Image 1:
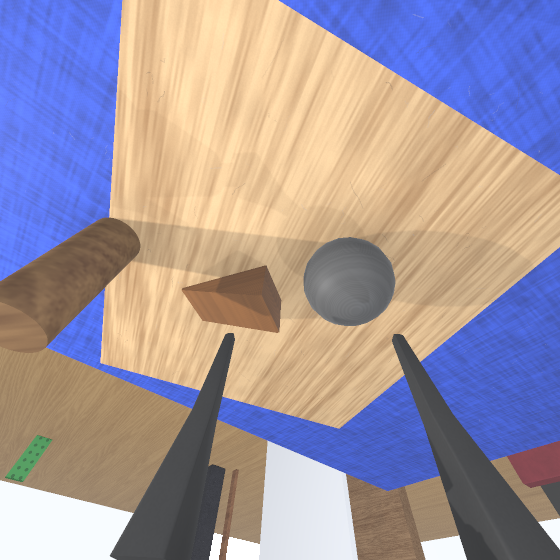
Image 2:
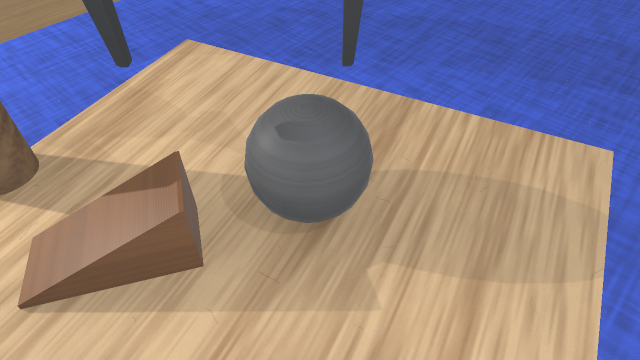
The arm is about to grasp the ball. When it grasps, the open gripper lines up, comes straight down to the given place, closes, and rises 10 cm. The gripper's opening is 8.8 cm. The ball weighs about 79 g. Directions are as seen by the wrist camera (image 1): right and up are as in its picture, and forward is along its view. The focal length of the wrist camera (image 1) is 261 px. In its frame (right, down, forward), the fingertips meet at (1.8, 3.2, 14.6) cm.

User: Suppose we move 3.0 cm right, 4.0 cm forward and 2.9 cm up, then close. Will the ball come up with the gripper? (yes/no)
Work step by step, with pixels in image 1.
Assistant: Open fingertips: (286, 284) and (411, 284)
Their height above the table: 3.5 cm
Way in: clear.
The fingers overlap it by 2.9 cm from their tips.
Width at the pads: 6.2 cm
Once gripped, the pads press on it about 10° from head-on.
Weight: about 79 g
Center of mass: (347, 281), 0.1 cm horizontally from the middle of where it's gripped
The pads can hold that.
Answer: yes

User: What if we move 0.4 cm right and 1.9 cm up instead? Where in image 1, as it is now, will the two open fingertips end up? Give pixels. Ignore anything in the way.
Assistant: (240, 302) and (399, 302)

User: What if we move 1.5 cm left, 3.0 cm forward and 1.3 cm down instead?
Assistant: (219, 345) and (350, 346)

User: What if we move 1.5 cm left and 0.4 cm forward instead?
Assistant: (209, 334) and (362, 335)

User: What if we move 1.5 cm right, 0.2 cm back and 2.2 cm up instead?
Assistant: (260, 298) and (421, 298)
